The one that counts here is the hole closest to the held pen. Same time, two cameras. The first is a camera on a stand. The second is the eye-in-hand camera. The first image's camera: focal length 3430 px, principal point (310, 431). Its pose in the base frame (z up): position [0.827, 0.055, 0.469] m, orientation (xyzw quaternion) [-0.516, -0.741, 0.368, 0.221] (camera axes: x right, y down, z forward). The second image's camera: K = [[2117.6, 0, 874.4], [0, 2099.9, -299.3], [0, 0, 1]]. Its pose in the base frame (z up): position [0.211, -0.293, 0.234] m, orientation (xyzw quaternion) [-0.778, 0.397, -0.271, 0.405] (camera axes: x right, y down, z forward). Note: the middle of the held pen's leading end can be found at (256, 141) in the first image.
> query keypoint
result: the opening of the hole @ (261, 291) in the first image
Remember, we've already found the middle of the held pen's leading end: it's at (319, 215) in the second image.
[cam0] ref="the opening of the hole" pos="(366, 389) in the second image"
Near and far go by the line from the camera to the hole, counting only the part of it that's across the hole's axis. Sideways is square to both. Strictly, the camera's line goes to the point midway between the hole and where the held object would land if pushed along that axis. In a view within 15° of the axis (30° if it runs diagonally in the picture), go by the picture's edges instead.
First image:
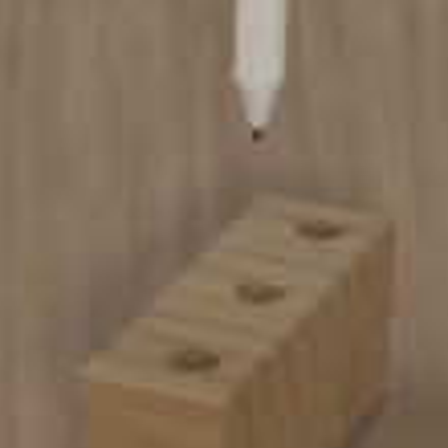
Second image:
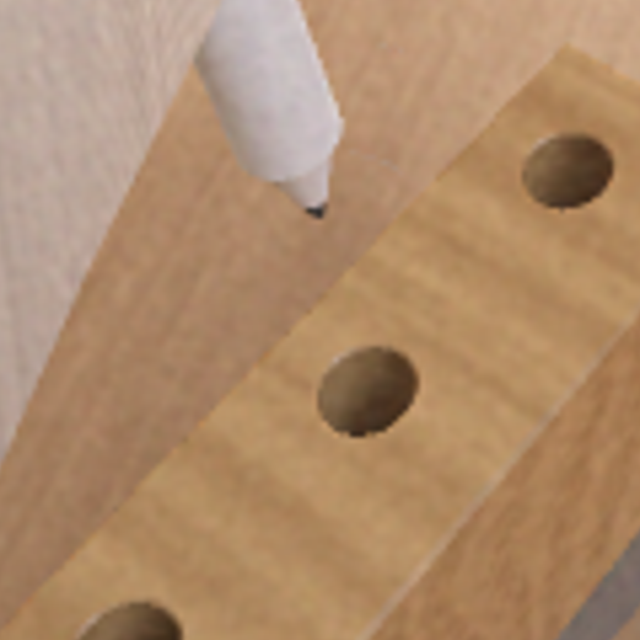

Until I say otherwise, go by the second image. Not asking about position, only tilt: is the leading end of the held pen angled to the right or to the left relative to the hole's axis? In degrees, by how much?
right, 2 deg
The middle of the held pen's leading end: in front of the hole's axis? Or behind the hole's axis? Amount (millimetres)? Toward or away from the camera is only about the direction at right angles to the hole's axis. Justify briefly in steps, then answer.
The second image: leading end at (319, 215), hole at (366, 389)
The first image: leading end at (256, 141), hole at (261, 291)
Let g be the gap along the axis, d the offset away from the second image's camera, and s the offset to the right in the second image
s ≈ 1.0 mm
In the second image it looks 16.8 mm out along the axis: 0.54 g + 0.84 d = 16.8
In the first image it looks 29.7 mm out along the axis: 0.9 g - 0.35 d - 0.26 s = 29.7
Solving: g = 32.9 mm, d = -1.1 mm
Answer: in front, 1.1 mm
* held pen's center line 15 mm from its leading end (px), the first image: (259, 70)
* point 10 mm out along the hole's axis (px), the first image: (262, 246)
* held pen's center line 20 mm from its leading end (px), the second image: (269, 91)
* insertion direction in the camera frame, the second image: [0.01, 0.74, 0.67]
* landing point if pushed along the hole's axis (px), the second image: (378, 394)
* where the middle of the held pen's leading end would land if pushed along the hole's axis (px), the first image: (253, 290)
